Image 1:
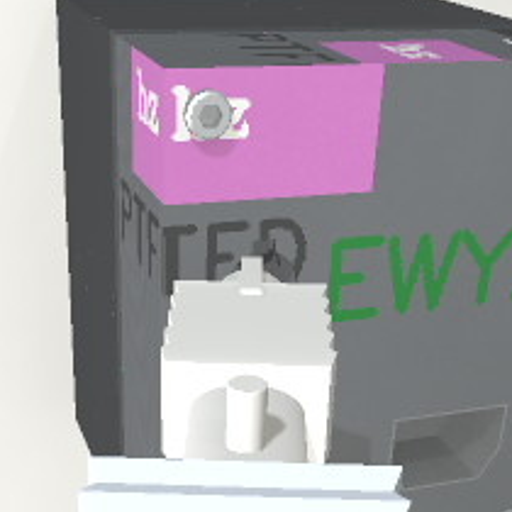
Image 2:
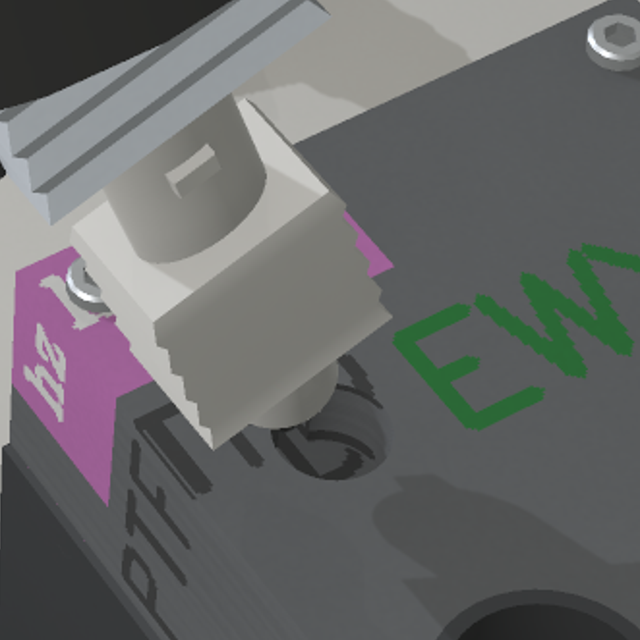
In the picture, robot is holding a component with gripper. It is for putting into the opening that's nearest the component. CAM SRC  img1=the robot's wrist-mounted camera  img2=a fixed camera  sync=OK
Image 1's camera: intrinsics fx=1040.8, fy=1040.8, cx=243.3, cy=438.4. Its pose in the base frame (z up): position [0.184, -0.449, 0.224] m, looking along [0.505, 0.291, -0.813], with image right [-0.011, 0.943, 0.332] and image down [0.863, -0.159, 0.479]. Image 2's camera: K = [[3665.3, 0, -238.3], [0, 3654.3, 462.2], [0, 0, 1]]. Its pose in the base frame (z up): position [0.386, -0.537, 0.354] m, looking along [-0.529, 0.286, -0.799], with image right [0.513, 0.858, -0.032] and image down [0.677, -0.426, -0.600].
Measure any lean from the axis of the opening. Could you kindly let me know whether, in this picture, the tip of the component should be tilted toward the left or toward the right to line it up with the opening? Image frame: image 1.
The tip should be tilted toward the left.
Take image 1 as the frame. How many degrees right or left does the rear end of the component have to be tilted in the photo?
20° right.
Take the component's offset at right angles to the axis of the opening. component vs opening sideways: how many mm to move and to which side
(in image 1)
5.0 mm, right
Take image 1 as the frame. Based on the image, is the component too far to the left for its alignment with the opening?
Yes
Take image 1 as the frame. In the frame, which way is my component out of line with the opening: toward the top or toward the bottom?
top
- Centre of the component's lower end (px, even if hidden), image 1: (250, 303)
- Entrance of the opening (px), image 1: (262, 287)
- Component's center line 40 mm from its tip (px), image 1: (245, 460)
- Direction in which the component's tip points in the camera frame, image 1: [0.02, -0.50, 0.87]
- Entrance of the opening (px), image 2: (332, 431)
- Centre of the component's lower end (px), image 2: (281, 378)
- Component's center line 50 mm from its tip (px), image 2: (138, 83)
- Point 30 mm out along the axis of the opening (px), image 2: (366, 208)
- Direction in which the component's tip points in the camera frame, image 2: [0.33, 0.42, 0.84]
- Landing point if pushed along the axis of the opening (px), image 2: (273, 441)
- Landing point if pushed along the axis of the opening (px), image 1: (228, 279)
